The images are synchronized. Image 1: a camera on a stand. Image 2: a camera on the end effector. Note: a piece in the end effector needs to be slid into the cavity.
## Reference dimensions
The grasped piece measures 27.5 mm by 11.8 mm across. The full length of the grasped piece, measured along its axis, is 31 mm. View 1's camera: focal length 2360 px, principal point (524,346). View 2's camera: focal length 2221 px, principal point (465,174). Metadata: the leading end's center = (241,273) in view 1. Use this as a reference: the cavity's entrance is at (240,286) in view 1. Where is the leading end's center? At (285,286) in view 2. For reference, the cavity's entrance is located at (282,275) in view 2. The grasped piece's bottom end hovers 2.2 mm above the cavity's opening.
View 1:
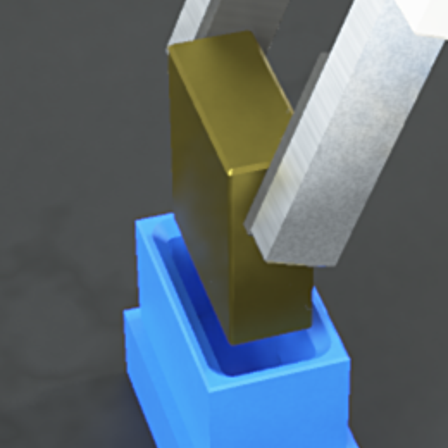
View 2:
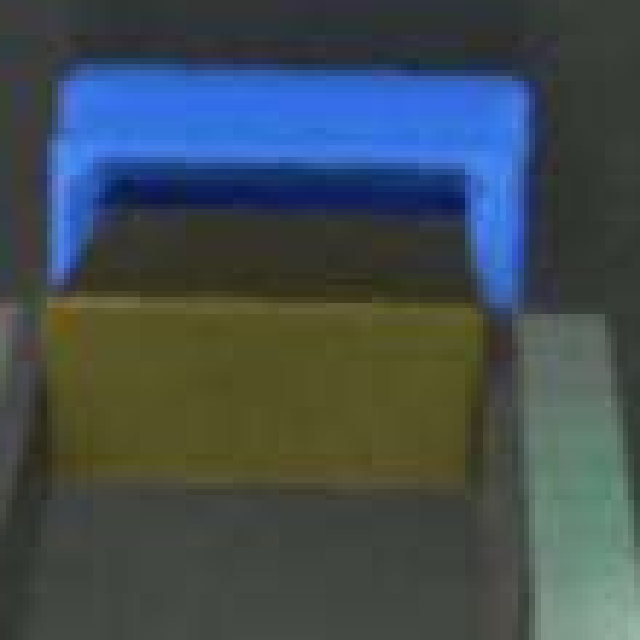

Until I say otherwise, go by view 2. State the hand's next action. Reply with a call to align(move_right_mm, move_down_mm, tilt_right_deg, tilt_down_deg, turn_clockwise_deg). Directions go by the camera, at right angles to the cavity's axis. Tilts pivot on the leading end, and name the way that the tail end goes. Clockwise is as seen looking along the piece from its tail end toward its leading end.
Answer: align(-0.4, -0.4, 0, 0, 0)
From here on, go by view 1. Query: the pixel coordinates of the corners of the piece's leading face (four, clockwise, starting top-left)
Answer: (177,220), (249,205), (308,328), (233,345)
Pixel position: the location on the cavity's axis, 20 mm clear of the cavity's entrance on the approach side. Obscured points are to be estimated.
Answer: (238,178)
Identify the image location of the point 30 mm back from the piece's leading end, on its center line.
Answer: (240,105)
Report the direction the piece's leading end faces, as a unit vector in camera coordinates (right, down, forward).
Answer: [-0.08, 0.70, 0.71]
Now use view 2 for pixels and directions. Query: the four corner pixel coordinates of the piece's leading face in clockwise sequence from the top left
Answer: (112,213), (459,221), (455,357), (111,350)
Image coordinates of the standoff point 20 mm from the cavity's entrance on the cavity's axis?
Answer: (268,336)
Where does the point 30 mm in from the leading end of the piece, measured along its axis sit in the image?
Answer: (263,389)
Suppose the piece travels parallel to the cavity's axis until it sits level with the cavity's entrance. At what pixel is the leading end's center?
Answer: (286,280)
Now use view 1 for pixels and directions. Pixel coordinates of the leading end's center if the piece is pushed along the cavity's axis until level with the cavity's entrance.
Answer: (241,284)
